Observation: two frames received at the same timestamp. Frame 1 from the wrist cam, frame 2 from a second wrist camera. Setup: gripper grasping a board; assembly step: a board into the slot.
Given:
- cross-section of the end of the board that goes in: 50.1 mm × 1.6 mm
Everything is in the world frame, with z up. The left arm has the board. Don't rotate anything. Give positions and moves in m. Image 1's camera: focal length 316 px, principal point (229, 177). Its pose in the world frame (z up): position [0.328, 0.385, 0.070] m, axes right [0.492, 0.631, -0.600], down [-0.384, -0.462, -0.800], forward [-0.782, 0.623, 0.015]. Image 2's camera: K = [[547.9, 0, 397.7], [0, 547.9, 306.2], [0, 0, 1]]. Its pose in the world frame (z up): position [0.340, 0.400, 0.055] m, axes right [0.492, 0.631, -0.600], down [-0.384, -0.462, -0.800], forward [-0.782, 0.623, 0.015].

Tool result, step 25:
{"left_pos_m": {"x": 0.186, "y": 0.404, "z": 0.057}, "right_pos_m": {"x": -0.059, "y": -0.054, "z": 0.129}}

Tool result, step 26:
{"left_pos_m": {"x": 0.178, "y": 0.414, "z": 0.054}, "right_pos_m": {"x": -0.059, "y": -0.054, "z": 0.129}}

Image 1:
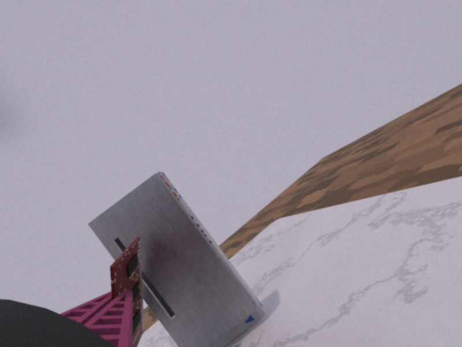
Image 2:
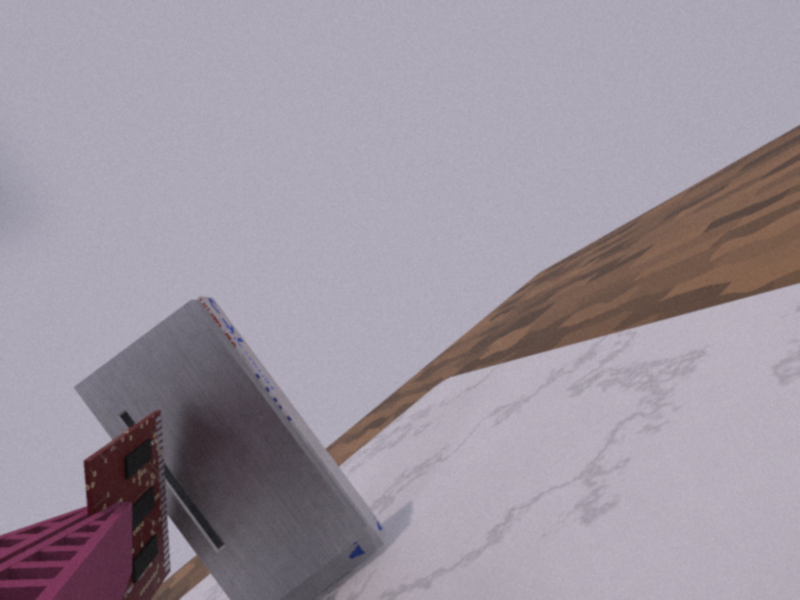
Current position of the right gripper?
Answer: {"x": -0.059, "y": -0.054, "z": 0.129}
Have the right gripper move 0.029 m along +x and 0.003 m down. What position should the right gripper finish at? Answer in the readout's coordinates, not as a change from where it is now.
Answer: {"x": -0.030, "y": -0.054, "z": 0.126}
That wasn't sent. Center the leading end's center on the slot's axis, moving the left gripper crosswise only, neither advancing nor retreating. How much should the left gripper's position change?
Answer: {"x": 0.001, "y": 0.002, "z": 0.001}
